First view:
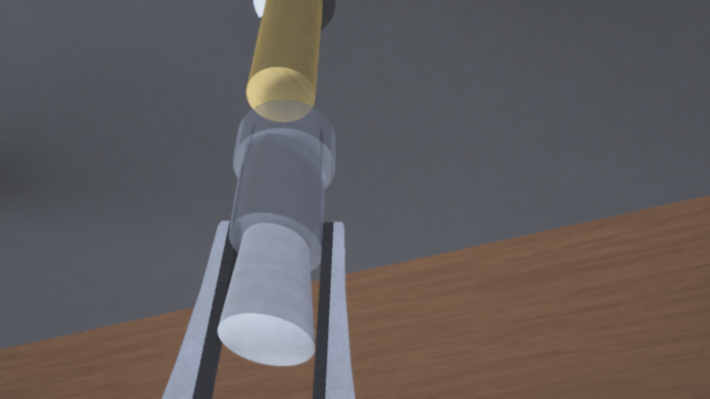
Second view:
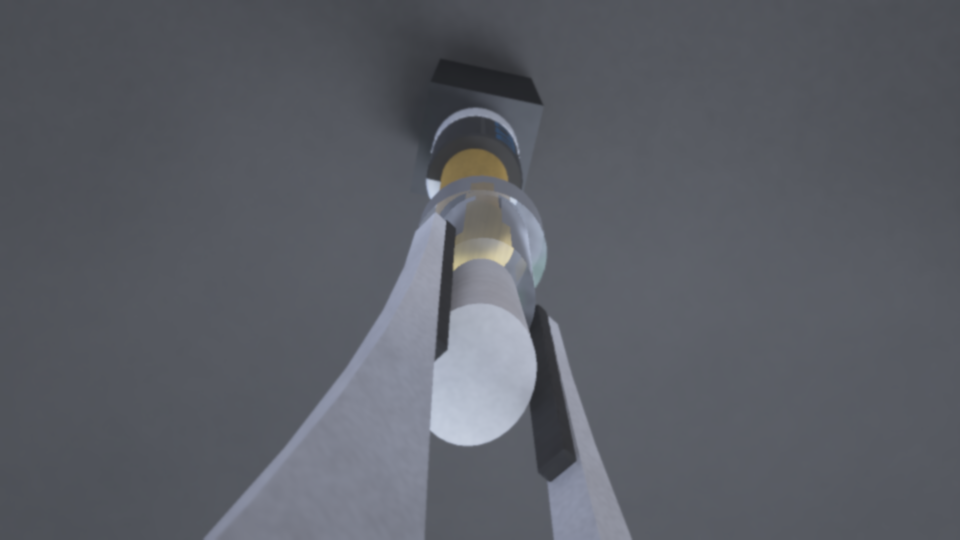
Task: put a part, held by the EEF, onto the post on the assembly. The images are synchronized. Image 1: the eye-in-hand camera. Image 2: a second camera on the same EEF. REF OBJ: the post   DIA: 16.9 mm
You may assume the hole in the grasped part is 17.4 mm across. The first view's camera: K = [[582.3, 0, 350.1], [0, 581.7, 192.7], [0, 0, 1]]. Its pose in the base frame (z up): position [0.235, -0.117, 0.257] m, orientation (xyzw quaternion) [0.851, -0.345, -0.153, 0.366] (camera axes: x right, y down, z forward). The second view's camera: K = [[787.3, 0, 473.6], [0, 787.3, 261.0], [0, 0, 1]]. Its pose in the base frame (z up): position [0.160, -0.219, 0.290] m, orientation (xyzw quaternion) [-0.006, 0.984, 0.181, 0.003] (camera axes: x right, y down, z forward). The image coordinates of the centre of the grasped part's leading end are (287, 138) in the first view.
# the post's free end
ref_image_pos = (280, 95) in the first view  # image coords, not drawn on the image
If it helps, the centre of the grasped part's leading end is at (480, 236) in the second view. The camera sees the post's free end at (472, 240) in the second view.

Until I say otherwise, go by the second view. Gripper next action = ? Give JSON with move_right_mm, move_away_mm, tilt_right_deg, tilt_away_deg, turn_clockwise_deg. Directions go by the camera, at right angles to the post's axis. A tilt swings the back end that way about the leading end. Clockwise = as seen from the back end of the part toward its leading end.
{"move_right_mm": -1.5, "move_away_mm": 4.6, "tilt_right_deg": 1, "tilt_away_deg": 1, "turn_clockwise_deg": 0}
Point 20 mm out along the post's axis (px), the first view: (272, 150)
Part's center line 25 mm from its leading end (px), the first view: (279, 216)
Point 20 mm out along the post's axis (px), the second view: (471, 277)
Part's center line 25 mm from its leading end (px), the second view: (478, 286)
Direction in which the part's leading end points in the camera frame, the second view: [0.02, -0.35, 0.94]
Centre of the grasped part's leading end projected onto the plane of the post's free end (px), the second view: (480, 218)
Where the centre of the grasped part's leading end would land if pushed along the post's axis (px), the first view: (290, 109)
